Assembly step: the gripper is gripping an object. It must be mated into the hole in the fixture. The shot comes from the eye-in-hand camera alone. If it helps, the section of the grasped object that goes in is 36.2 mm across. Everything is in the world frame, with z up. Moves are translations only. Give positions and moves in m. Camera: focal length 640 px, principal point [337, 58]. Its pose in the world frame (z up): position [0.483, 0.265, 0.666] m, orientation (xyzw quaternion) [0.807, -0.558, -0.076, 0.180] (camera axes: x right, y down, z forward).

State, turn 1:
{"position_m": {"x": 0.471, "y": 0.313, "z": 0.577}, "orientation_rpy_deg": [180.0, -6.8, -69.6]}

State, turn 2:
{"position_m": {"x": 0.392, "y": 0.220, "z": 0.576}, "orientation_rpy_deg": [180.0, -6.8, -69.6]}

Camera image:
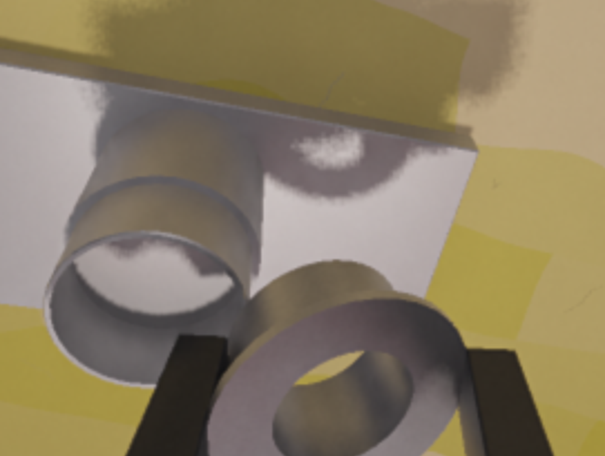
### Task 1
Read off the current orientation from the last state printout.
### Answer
[180.0, -6.8, -69.6]
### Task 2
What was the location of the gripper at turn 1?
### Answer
{"x": 0.471, "y": 0.313, "z": 0.577}
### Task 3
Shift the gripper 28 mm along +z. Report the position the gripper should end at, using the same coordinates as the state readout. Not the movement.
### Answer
{"x": 0.392, "y": 0.220, "z": 0.604}
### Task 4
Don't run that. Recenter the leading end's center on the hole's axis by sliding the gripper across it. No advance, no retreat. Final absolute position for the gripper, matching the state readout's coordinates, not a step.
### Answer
{"x": 0.383, "y": 0.253, "z": 0.576}
